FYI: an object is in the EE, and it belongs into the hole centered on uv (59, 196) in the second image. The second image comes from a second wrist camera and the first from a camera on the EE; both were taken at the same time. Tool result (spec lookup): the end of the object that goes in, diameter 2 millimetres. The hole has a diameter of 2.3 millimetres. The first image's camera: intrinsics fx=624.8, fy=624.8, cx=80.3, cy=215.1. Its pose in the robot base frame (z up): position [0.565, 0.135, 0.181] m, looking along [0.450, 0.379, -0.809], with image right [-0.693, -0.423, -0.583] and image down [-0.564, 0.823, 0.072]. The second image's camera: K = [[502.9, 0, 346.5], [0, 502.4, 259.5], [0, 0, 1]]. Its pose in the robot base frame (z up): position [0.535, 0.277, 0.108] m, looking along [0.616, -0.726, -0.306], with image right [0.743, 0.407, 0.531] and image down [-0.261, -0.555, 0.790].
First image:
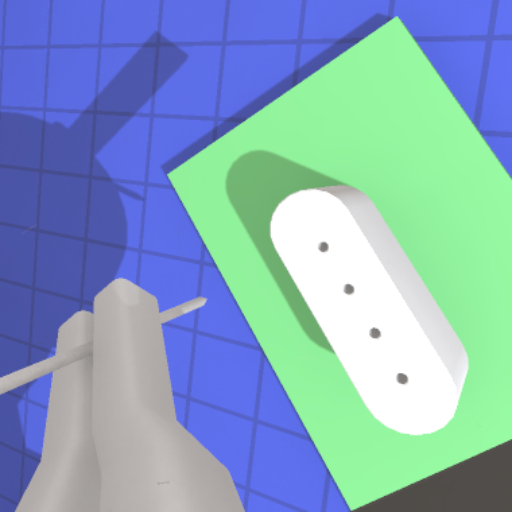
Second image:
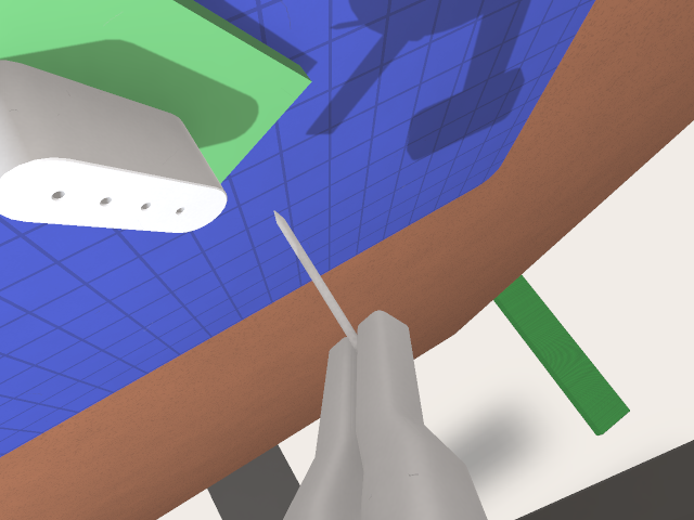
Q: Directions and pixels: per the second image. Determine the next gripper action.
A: Move the object 38.0 mm left and 12.4 mm to the near side. Then guide it straight in.
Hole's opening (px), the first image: (401, 379)
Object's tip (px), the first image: (206, 299)
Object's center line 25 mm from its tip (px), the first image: (152, 322)
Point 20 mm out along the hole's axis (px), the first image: (383, 409)
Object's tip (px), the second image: (274, 210)
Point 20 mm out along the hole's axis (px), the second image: (96, 274)
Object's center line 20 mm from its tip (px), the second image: (317, 280)
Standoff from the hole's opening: 18.9 mm
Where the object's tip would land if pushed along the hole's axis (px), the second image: (236, 152)
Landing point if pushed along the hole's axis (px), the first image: (238, 285)

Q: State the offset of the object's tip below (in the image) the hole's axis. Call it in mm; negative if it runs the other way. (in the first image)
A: -16.0

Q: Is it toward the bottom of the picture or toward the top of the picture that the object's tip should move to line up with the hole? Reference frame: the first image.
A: Down
